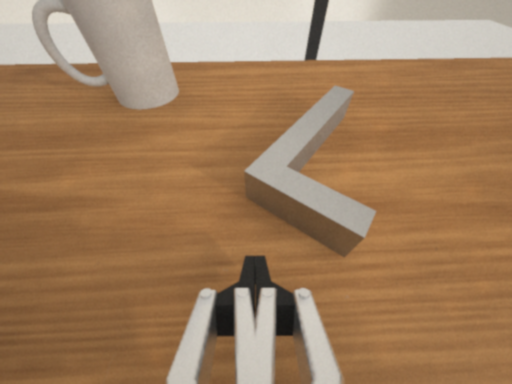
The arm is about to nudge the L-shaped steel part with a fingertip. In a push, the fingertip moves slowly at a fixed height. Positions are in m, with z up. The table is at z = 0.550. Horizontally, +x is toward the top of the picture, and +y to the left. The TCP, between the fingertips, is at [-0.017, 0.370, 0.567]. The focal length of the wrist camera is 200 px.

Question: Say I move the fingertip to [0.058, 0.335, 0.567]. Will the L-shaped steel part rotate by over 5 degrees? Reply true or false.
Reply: false

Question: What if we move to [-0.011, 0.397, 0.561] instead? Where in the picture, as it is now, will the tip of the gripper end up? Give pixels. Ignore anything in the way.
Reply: [212, 259]

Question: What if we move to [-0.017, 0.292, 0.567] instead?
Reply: [390, 268]
